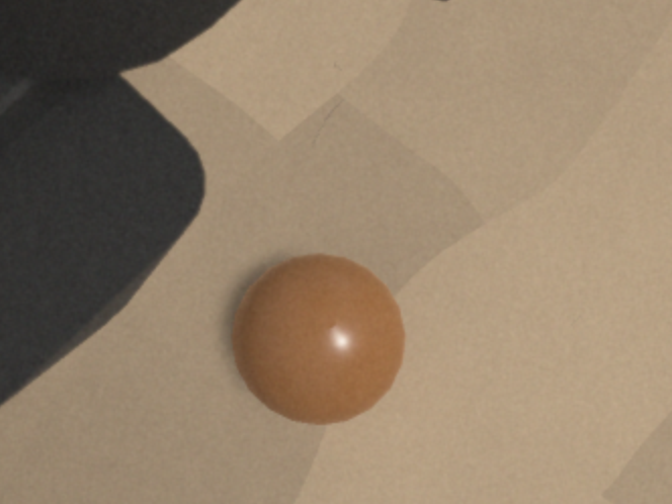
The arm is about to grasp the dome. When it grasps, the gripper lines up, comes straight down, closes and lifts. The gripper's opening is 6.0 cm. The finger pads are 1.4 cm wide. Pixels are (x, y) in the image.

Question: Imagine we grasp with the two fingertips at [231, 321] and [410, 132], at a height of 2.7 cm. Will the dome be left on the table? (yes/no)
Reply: yes
